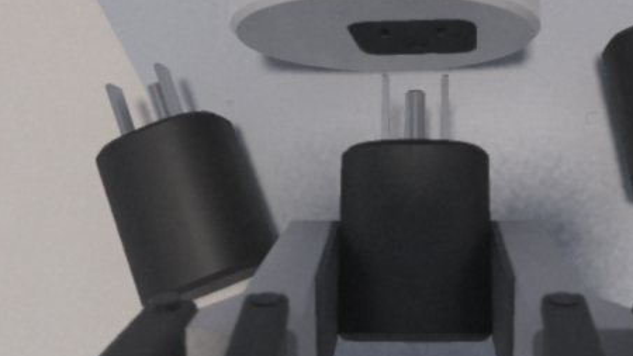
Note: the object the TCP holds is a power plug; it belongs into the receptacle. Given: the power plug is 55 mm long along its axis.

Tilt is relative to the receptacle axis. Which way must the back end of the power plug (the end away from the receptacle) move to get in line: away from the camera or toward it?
Away from the camera

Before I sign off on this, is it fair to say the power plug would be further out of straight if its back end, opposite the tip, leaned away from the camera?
No
